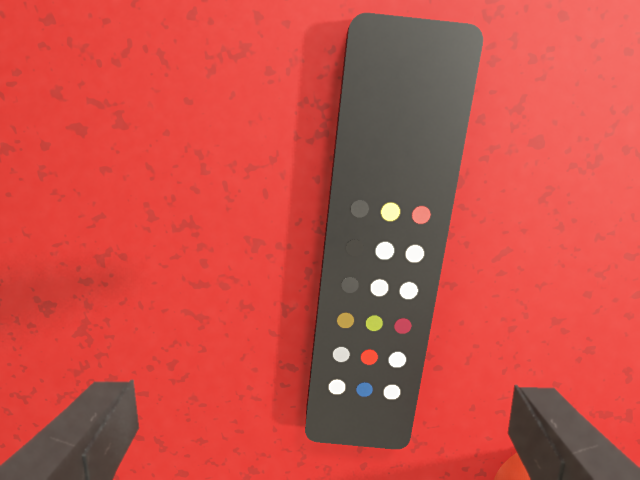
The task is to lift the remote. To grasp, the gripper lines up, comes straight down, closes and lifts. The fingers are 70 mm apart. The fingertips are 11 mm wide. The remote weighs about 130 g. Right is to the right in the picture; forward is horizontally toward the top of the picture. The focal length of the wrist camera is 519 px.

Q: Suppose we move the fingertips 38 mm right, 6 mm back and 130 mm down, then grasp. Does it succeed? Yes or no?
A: No
